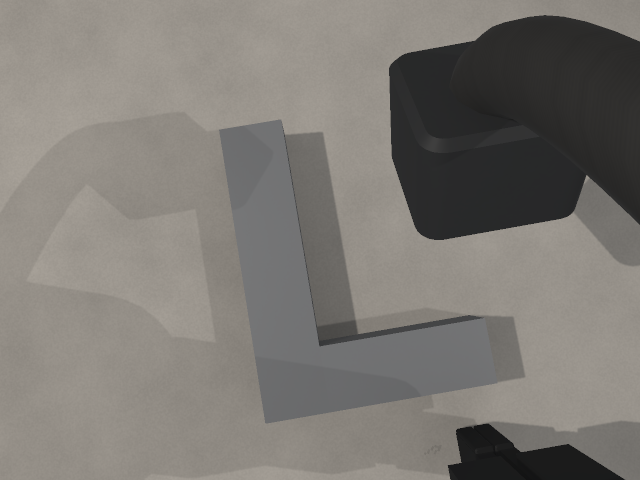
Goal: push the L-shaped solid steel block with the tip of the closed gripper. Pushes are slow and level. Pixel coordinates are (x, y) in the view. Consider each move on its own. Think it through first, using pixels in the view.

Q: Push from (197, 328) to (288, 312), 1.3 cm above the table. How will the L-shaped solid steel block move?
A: Center of mass: (321, 301)
Looking along the push, its line passes 0.2 cm right of the center of mass.
That leaves almost no lever to turn it.
Answer: It slides along with almost no turn.

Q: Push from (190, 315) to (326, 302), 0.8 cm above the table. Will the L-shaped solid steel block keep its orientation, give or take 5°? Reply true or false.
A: Center of mass: (321, 301)
The line of the push goes through the center of mass.
That leaves almost no lever to turn it.
Answer: true

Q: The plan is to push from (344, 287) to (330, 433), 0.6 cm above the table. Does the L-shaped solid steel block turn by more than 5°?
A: Center of mass: (321, 301)
Looking along the push, its line passes 0.7 cm left of the center of mass.
Pushing on the left turns it clockwise.
Answer: Yes
